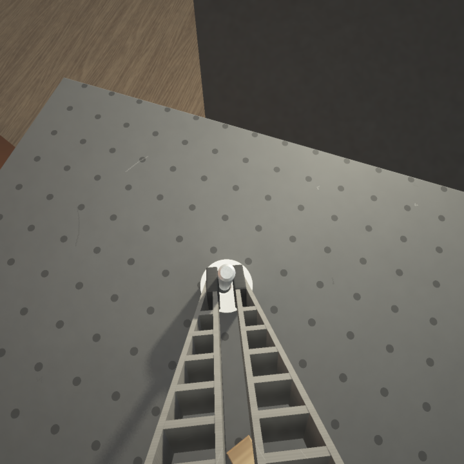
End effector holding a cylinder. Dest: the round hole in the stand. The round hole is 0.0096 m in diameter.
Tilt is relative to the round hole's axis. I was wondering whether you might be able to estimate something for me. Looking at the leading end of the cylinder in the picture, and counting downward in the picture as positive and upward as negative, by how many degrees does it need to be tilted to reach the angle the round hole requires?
+2°
